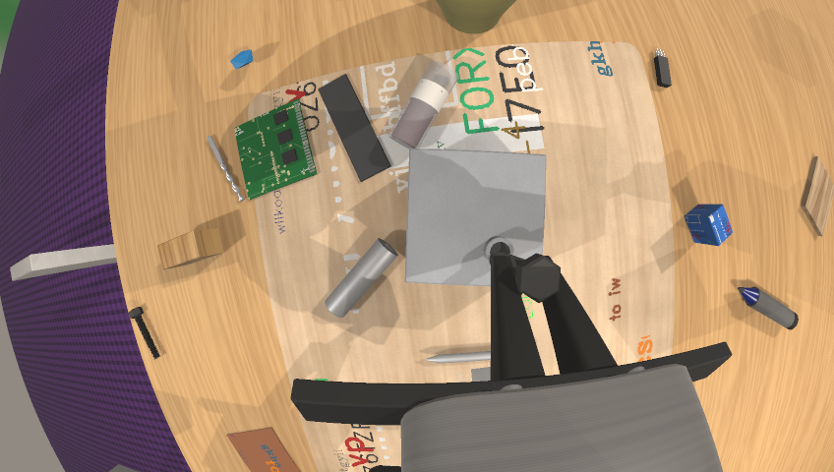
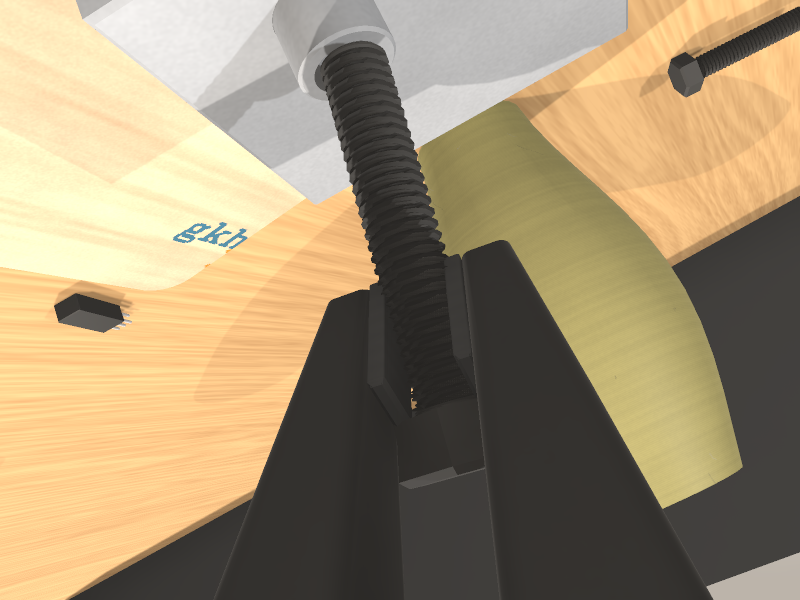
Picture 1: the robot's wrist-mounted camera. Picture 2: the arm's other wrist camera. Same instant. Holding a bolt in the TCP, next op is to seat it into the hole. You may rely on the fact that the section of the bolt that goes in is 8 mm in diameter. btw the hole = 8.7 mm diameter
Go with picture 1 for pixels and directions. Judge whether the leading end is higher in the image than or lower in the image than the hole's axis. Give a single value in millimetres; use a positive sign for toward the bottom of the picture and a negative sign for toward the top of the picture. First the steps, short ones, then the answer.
Leading end at [497, 259], hole at [500, 252]
Gap along the axis ≈ 1.8 mm
Pushed straight in, it lands at [497, 259]
Its miss has a component of 7.1 px toward the bottom of the picture
Scale that way ≈ 2.36 px/mm
Offset = 7.1 / 2.36 = 3.0 mm
=> 3.0
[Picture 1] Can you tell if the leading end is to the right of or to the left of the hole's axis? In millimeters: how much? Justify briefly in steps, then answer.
Leading end at [497, 259], hole at [500, 252]
Gap along the axis ≈ 1.8 mm
Pushed straight in, it lands at [497, 259]
Its miss has a component of 2.6 px to the left
Scale that way ≈ 2.33 px/mm
Offset = 2.6 / 2.33 = 1.1 mm
=> 1.1 mm left
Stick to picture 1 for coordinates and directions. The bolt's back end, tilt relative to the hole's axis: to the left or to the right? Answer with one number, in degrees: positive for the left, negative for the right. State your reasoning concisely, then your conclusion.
Leading end at [497, 259]
30 mm back along its center line: [522, 271]
If it were straight, that would be at [509, 272]
The difference has a component of 13.6 px to the right
At about 2.92 px/mm, that's 13.6 / 2.92 = 4.7 mm
Its back end leans asin(4.7 / 30) = 9° that way, so its leading end points to the left
=> -9
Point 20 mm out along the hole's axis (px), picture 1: [507, 258]
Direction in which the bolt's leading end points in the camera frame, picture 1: [-0.05, -0.06, 1.00]
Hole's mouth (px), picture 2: [349, 67]
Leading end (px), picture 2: [353, 62]
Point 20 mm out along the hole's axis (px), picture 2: [417, 208]
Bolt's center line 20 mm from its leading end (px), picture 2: [399, 221]
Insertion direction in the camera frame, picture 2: [-0.40, -0.86, 0.31]
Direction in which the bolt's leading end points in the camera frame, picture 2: [-0.26, -0.93, 0.27]
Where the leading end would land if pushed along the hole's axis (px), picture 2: [347, 50]
